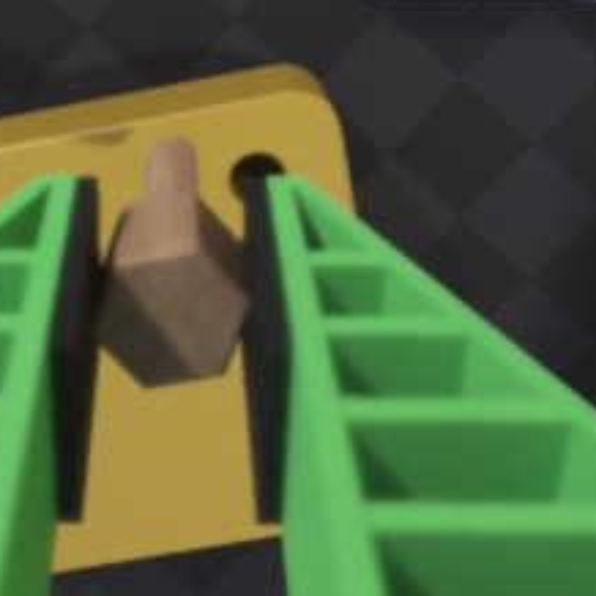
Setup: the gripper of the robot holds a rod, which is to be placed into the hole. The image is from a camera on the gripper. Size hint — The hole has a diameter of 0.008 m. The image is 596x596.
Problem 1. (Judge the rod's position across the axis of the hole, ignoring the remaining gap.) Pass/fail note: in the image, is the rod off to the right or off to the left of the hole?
Off to the left
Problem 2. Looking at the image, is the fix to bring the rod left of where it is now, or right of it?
The fix is to bring it right.
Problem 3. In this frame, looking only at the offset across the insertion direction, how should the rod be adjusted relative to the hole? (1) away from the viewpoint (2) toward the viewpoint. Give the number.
1
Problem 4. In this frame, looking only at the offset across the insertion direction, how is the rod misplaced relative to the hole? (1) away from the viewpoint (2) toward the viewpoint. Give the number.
2
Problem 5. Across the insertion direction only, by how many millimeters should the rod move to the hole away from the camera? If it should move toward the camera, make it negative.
+8.0 mm
